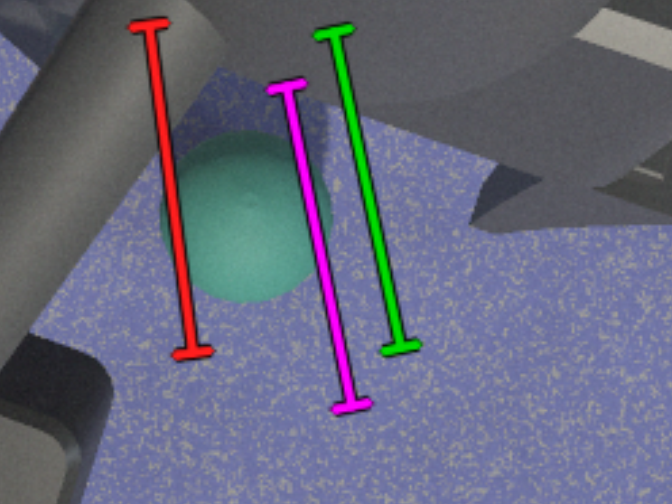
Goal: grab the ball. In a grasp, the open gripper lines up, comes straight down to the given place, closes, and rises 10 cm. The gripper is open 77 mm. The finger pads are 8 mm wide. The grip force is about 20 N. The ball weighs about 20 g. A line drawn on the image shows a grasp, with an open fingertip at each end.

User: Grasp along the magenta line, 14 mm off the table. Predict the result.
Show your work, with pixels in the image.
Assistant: Open fingertips: [286, 86] and [351, 406]
Way in: clear.
The fingers overlap it by 22 mm from their tips.
They only catch its edge, so the first finger pushes it aside.
Answer: A finger catches its edge, and pushes it aside.
